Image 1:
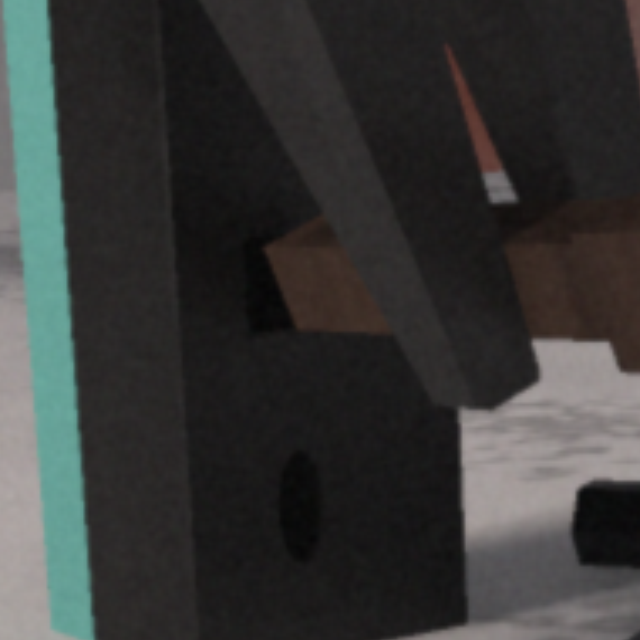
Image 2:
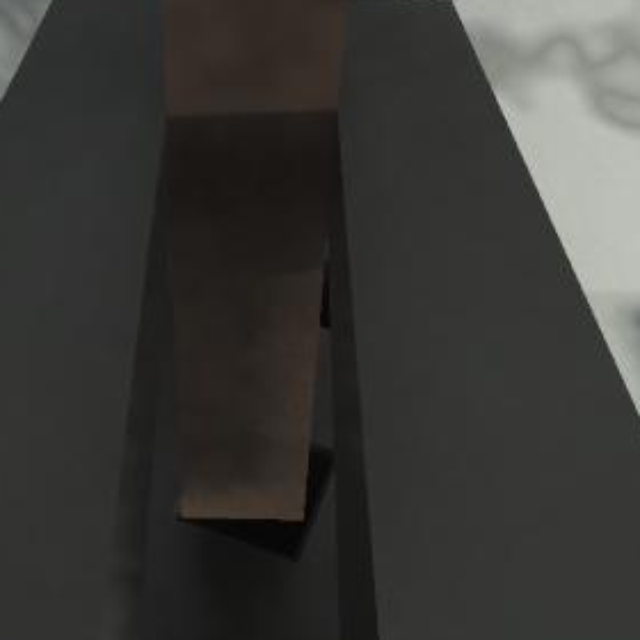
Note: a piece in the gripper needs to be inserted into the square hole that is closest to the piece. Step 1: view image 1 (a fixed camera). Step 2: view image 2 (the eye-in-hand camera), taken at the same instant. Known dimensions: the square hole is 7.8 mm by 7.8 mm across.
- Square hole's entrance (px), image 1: (289, 281)
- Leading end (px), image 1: (314, 268)
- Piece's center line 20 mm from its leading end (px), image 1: (452, 269)
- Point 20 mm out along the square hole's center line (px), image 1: (428, 295)
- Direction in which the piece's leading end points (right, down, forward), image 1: [-0.49, -0.13, 0.86]
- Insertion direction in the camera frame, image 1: [-0.51, -0.18, 0.84]
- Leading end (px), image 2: (243, 466)
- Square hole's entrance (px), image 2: (257, 483)
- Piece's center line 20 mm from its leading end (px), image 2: (248, 253)
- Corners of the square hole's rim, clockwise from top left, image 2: (223, 418), (333, 454), (293, 555), (177, 513)
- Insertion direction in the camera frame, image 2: [-0.02, 0.80, 0.60]
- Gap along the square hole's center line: 3.1 mm
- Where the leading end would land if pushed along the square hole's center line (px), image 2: (242, 495)
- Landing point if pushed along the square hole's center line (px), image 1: (294, 267)
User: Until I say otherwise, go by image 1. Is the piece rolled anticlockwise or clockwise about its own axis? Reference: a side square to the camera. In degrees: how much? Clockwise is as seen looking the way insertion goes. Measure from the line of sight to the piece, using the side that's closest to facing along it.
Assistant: 26° anticlockwise
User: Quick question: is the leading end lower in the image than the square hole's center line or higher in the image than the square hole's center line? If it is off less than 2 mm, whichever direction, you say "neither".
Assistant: neither
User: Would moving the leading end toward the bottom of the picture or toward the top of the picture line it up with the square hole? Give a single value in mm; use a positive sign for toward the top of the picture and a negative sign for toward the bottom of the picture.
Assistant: -1.2
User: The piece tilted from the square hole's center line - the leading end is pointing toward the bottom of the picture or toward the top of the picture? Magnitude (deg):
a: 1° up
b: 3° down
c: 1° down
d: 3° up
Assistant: b
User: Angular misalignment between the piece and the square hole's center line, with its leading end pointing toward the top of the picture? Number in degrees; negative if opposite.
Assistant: -3
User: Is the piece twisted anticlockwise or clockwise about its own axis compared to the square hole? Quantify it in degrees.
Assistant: 20° anticlockwise
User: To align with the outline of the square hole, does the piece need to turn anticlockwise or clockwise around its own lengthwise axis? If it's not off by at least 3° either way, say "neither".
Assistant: Clockwise
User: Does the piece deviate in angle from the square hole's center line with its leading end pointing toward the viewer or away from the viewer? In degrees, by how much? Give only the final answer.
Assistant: 1° away
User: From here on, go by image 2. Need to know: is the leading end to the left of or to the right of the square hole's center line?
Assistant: Left
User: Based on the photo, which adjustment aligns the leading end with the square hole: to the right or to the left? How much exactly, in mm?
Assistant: 0.9 mm right
